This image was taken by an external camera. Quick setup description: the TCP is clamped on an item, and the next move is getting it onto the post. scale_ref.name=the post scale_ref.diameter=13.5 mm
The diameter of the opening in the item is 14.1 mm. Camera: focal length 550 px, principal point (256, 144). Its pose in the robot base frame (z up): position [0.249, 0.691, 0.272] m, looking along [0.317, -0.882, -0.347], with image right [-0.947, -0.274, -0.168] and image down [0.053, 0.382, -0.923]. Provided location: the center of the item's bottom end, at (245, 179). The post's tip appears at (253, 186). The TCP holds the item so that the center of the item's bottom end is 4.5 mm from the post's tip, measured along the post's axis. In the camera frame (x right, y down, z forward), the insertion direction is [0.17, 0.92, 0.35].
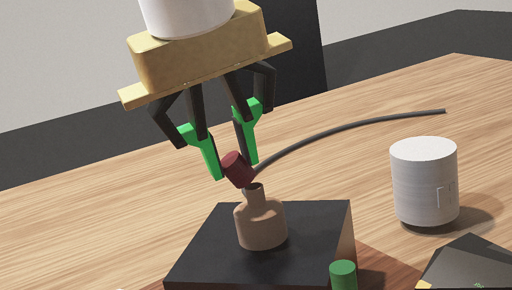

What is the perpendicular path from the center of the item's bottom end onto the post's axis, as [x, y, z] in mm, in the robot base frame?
[-6.1, 2.5, 0.0]

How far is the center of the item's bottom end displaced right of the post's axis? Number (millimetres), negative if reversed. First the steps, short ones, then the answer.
Leading end at (245, 179), post at (253, 186)
Gap along the axis ≈ 4.5 mm
Pushed straight on, it lands at (246, 184)
Its miss has a component of 6.5 px left
Scale that way ≈ 1.38 px/mm
Offset = 6.5 / 1.38 = 4.7 mm
Answer: -4.7

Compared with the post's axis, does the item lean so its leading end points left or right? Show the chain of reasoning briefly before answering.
Leading end at (245, 179)
20 mm back along its center line: (229, 160)
If it were straight, that would be at (240, 153)
The difference has a component of 12.8 px left
At about 1.41 px/mm, that's 12.8 / 1.41 = 9.1 mm
Its back end leans asin(9.1 / 20) = 27° that way, so its leading end points right
Answer: right

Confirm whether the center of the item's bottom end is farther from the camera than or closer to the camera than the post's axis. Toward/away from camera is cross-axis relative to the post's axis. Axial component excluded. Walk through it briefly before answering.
Leading end at (245, 179), post at (253, 186)
Gap along the axis ≈ 4.5 mm
Pushed straight on, it lands at (246, 184)
Its miss has a component of 2.6 px farther from the camera
Scale that way ≈ 0.57 px/mm
Offset = 2.6 / 0.57 = 4.6 mm
Answer: farther

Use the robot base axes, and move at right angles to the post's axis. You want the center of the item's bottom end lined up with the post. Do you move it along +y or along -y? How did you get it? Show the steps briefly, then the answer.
Move right ≈ 4.7 mm, along [-0.93, -0.36, 0.00]
Move farther from the camera ≈ -4.5 mm, along [0.36, -0.93, 0.00]
y: 4.7 × -0.36 + -4.5 × -0.93 = 2.5 mm
Answer: +y

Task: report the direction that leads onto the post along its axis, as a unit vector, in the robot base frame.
[0.00, 0.00, -1.00]

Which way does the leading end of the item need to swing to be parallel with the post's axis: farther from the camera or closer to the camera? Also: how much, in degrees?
closer, 8°

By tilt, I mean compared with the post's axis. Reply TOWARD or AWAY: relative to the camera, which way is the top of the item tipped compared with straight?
TOWARD
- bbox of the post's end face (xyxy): [244, 182, 262, 190]
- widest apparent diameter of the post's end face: 19 px
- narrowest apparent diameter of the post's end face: 8 px
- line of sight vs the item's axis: 62°
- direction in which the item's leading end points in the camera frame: [0.58, 0.69, 0.43]
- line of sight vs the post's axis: 66°
